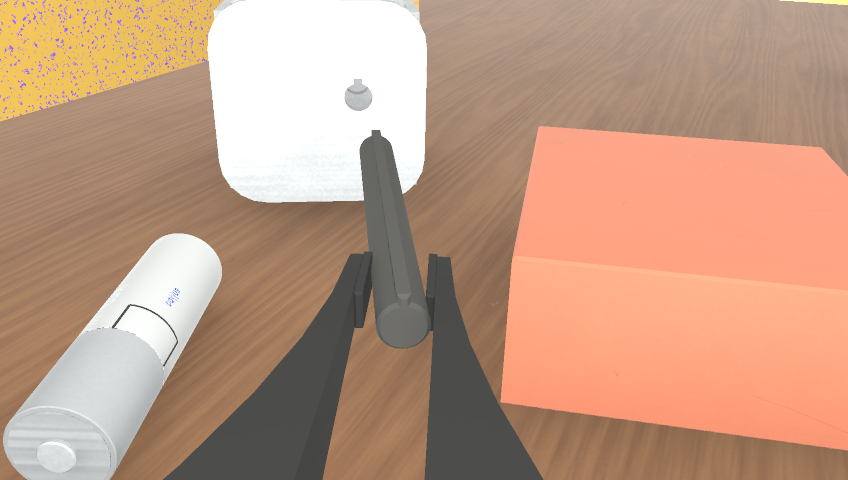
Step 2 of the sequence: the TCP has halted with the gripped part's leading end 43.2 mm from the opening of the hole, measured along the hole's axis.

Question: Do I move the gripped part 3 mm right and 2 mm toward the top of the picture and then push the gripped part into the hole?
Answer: No. That move goes the wrong way. Move the gripped part 3 mm left and 2 mm toward the top of the picture. Then push it straight in.
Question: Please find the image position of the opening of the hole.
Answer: (358, 97)
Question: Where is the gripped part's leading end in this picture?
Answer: (375, 150)
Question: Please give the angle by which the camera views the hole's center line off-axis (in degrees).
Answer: 15
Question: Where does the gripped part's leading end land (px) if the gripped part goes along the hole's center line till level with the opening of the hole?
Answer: (369, 102)
